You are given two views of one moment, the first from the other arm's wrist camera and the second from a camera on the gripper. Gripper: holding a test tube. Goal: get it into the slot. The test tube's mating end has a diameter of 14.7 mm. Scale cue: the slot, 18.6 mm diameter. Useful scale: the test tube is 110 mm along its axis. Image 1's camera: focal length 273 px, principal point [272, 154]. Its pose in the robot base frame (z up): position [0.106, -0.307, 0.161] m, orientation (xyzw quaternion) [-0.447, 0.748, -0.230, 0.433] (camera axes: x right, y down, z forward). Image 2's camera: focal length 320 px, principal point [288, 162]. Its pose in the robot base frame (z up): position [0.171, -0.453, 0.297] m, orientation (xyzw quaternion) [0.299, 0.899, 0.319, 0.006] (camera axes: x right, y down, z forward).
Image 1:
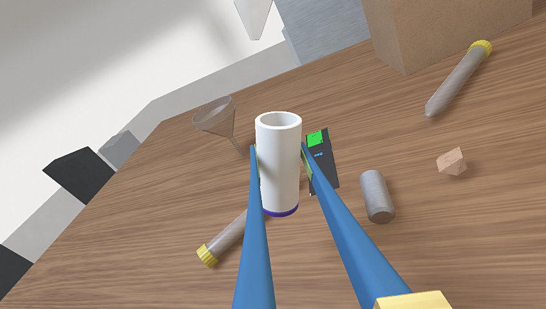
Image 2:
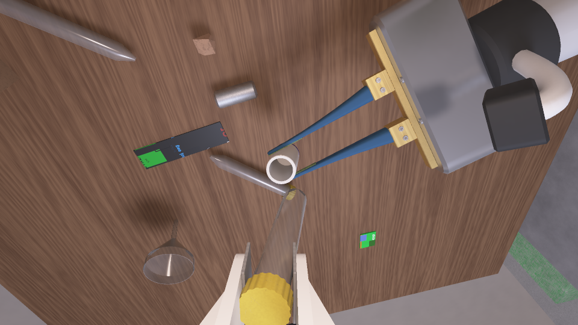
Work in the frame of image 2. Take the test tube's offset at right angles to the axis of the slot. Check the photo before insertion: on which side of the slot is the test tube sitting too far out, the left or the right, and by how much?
The right, 15 mm

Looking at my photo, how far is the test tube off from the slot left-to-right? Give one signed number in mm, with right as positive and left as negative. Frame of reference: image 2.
+15 mm

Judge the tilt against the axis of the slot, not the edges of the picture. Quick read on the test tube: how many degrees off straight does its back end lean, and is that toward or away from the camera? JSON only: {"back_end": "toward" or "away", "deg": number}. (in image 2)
{"back_end": "away", "deg": 2.5}

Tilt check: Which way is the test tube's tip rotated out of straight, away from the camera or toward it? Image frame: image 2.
The tip is rotated 2.5° toward the camera.

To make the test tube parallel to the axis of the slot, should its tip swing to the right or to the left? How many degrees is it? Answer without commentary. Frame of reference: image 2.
2.1 deg left

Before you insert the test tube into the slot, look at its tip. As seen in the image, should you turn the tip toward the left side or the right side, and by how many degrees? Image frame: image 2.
The left side, 2.1 degrees

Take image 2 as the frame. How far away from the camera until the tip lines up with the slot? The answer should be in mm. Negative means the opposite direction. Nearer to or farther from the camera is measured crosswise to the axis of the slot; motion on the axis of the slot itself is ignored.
0
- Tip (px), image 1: [255, 40]
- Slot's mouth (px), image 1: [278, 119]
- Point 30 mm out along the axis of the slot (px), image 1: [278, 55]
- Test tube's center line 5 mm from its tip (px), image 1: [254, 25]
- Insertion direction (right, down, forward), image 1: [0.01, 0.87, 0.49]
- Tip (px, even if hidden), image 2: [296, 191]
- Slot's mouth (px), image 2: [280, 169]
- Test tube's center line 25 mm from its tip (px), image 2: [292, 207]
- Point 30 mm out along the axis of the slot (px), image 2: [276, 181]
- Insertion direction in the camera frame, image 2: [0.08, -0.24, 0.97]
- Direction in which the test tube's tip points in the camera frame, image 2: [0.13, -0.27, 0.95]
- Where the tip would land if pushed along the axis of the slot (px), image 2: [299, 175]
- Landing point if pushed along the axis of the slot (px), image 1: [258, 129]
